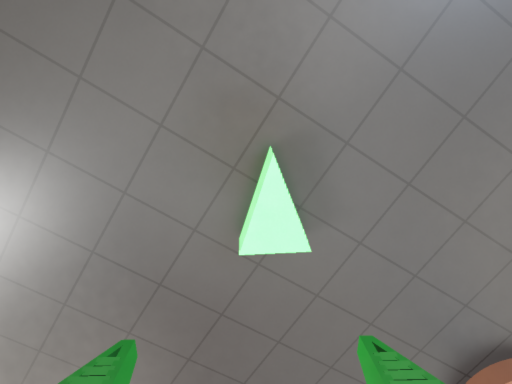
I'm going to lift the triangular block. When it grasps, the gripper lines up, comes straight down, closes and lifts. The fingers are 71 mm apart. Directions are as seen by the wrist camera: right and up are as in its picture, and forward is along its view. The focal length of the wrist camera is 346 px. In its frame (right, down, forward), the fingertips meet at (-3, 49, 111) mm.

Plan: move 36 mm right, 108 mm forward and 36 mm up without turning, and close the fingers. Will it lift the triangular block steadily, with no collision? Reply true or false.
false

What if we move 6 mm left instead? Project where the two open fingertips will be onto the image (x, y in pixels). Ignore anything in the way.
(116, 348) and (338, 344)

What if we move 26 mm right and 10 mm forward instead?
(220, 335) and (423, 332)

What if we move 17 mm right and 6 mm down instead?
(189, 367) and (409, 363)

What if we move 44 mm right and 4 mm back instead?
(276, 354) and (503, 350)

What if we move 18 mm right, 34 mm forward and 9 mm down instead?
(207, 332) and (376, 329)

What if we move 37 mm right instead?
(252, 348) and (472, 344)
